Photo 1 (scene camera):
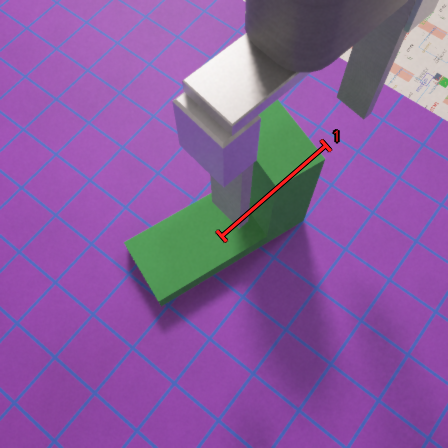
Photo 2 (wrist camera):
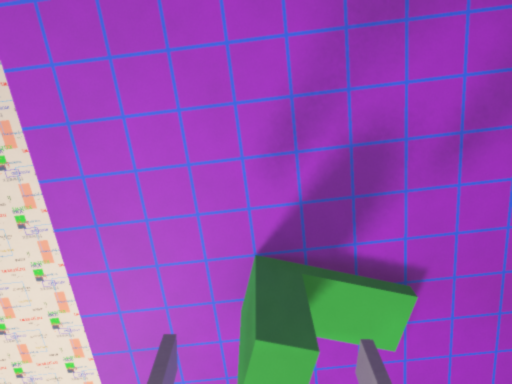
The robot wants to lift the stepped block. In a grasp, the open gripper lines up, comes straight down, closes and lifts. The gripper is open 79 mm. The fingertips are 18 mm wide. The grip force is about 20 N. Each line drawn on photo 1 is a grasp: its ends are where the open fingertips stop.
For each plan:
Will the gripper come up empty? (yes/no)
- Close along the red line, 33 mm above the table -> no
